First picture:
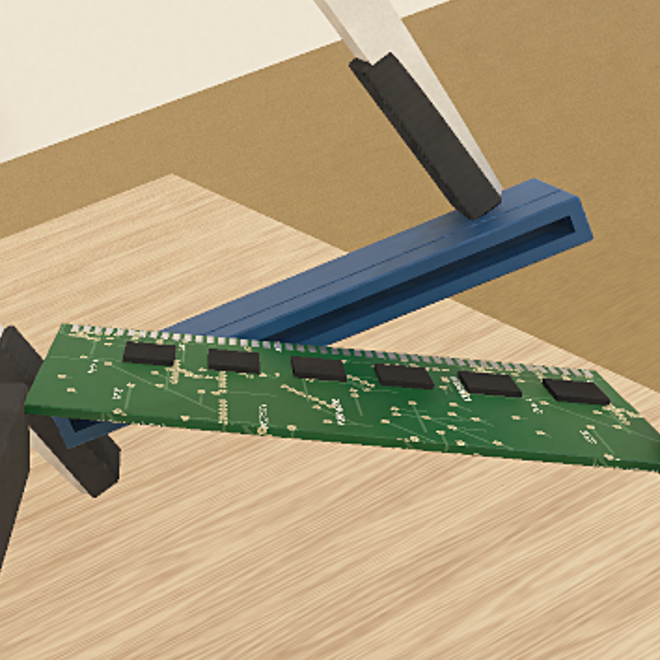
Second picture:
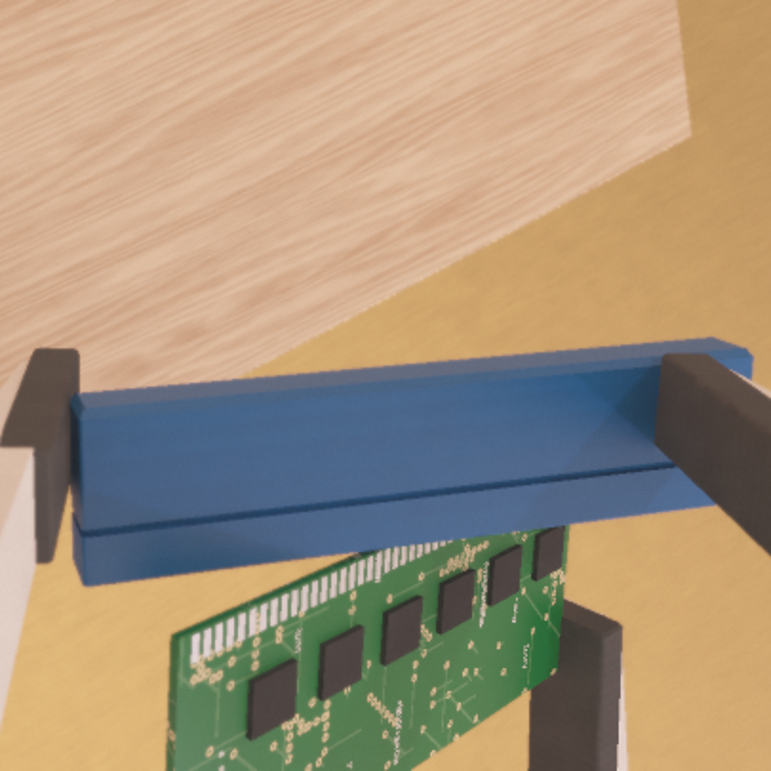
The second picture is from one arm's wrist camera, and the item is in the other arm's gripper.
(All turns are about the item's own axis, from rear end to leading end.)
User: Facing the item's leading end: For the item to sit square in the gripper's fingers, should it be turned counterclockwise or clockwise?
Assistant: Clockwise
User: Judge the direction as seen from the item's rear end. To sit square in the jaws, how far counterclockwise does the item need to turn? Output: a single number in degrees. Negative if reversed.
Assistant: 4
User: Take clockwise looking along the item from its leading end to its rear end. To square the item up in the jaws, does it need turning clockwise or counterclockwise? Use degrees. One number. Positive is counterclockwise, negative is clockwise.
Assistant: -4
